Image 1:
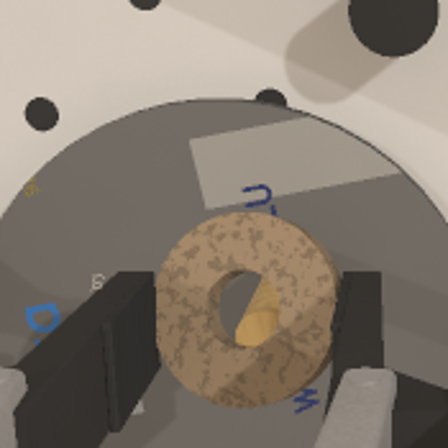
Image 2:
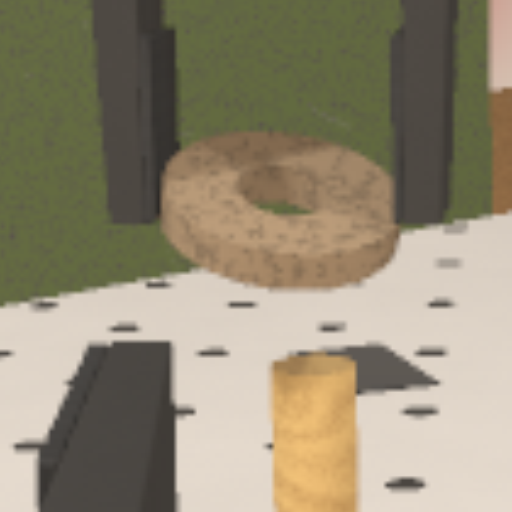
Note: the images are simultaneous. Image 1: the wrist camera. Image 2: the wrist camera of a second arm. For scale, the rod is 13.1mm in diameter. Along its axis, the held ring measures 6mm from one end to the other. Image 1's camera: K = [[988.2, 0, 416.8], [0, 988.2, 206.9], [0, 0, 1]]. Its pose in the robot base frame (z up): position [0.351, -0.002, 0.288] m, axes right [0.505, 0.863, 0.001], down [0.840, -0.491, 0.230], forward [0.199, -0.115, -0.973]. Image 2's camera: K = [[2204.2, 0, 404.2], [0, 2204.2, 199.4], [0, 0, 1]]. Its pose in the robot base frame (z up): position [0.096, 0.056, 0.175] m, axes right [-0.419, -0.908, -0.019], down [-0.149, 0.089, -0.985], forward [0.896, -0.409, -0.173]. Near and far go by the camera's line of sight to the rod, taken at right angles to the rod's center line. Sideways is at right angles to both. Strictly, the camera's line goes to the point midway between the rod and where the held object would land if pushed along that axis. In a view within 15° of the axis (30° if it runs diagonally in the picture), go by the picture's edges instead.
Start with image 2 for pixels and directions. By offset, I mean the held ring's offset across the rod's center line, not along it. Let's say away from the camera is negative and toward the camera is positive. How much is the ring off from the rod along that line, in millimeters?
+14.9 mm
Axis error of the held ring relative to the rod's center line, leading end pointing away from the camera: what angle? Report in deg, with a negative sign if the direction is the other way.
20.4
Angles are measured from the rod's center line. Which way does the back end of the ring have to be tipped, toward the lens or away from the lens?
Away from the lens
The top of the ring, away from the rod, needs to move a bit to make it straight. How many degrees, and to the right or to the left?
8.5° to the left
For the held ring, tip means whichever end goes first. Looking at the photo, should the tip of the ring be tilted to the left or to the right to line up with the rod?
To the right.
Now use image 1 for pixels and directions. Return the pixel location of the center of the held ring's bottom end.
(254, 309)
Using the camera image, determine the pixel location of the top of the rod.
(265, 340)
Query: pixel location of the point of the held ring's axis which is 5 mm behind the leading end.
(244, 309)
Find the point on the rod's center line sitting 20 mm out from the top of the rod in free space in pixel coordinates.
(250, 378)
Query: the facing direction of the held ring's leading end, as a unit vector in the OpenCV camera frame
[0.20, 0.10, 0.98]
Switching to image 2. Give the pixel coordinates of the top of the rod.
(313, 364)
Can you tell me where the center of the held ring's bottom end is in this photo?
(279, 226)
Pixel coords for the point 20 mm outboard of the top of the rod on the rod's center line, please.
(309, 236)
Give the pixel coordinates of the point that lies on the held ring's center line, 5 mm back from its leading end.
(283, 197)
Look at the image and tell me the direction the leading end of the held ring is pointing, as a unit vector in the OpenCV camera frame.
[-0.15, 0.86, 0.49]
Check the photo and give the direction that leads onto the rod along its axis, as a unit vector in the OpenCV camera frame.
[0.02, 0.98, 0.17]
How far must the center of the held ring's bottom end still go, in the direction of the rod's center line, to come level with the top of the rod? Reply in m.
0.0244 m
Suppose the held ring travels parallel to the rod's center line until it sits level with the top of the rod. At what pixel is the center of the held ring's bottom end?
(284, 390)
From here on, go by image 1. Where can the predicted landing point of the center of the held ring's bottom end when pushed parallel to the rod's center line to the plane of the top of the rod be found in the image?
(273, 270)
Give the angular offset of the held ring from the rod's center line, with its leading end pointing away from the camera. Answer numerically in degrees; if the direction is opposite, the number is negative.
12.7
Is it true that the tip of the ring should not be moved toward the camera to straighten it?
No
